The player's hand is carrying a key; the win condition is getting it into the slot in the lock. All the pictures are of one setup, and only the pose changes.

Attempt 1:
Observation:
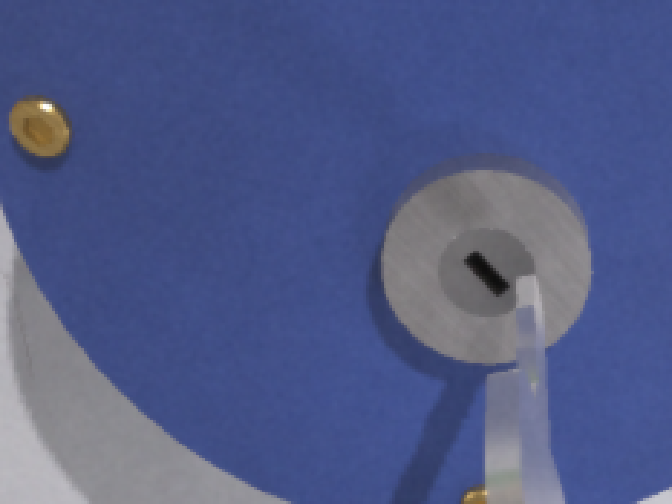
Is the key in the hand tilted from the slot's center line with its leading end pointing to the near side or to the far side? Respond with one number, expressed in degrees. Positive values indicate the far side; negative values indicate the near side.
0
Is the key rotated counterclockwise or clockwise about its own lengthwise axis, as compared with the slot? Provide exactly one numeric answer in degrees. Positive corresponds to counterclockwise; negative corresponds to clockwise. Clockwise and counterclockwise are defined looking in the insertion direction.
-27
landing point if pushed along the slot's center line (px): (527, 254)

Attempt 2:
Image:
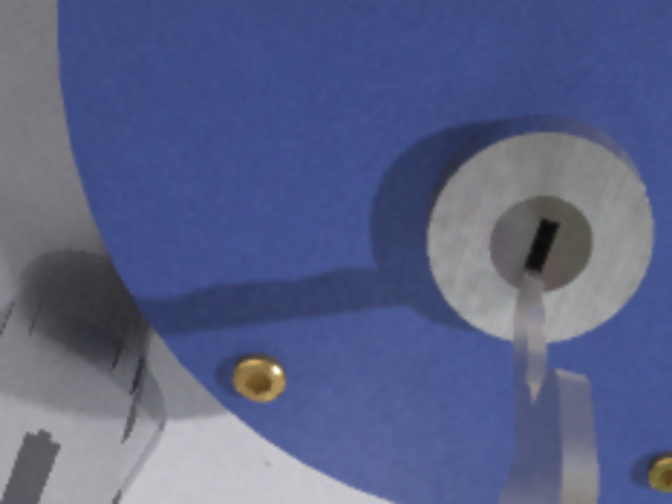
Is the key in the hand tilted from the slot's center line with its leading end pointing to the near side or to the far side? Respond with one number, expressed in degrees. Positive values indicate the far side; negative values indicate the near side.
2
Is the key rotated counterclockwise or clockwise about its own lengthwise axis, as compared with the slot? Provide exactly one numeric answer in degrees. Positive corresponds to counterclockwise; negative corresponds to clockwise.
2
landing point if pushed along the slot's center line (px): (529, 282)

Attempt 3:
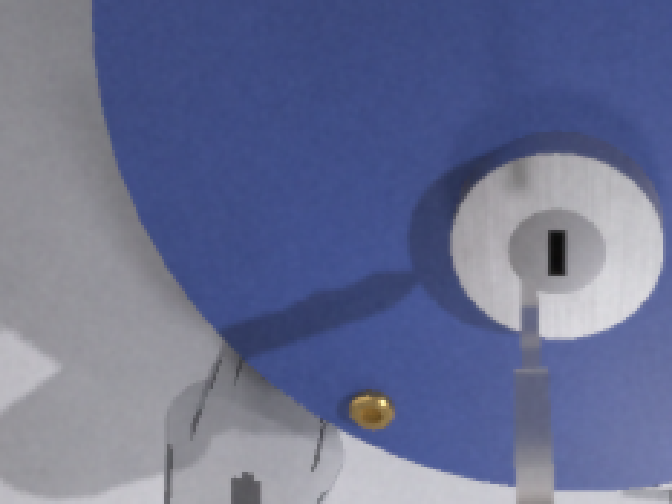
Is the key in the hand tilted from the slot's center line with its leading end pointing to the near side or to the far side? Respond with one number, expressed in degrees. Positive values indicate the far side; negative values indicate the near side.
7
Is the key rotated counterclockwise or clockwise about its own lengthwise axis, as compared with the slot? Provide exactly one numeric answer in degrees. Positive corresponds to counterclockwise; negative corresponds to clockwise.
0
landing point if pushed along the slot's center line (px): (532, 246)

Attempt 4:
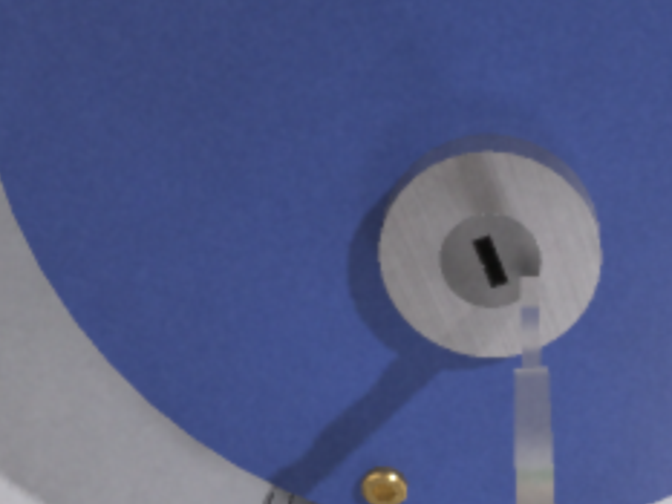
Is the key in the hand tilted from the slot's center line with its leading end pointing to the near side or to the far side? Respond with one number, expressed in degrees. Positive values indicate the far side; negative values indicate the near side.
0
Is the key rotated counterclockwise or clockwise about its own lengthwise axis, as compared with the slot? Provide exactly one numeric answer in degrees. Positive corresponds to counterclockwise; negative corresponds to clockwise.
-18
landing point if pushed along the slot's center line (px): (528, 276)

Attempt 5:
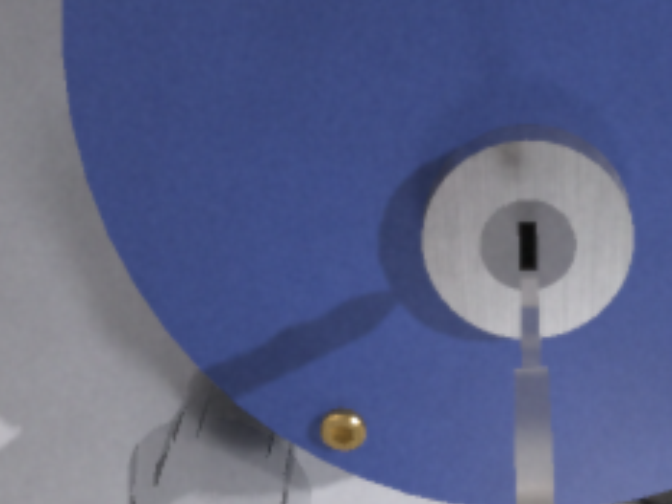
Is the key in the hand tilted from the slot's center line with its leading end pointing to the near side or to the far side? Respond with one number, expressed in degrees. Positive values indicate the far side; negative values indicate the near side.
0
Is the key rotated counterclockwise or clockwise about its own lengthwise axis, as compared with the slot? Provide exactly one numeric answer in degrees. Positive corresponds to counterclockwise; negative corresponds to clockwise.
0
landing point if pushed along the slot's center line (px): (528, 246)

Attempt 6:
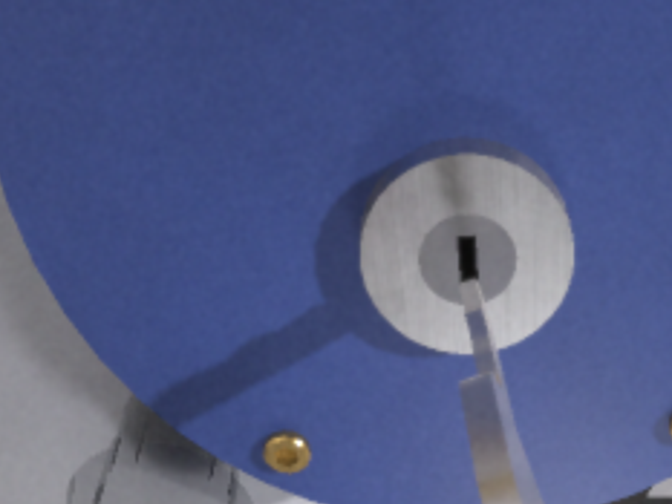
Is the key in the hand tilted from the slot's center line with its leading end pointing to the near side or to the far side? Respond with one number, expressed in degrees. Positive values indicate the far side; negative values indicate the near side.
0
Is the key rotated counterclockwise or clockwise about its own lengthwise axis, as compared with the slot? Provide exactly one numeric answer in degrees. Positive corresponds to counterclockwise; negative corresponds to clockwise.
15
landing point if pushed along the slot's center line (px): (468, 260)

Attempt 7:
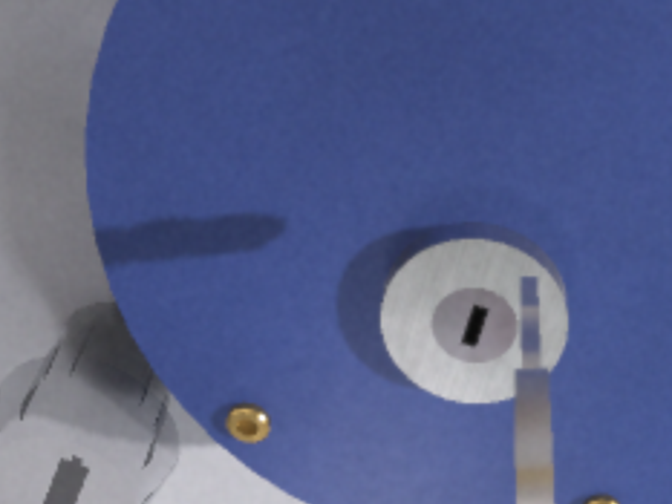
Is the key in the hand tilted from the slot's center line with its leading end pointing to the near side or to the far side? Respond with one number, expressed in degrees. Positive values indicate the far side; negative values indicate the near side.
1
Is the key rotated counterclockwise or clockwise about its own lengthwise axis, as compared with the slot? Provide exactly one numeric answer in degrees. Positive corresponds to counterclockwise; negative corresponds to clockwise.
20
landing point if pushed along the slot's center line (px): (527, 213)

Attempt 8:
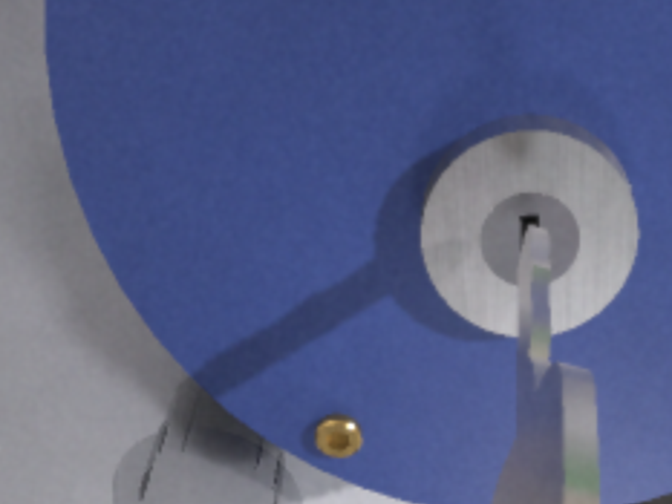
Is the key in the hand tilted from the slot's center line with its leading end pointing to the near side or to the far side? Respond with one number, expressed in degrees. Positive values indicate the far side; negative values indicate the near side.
-8
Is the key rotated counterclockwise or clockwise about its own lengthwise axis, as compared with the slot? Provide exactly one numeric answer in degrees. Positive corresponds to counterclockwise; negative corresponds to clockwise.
-19
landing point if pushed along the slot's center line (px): (532, 209)
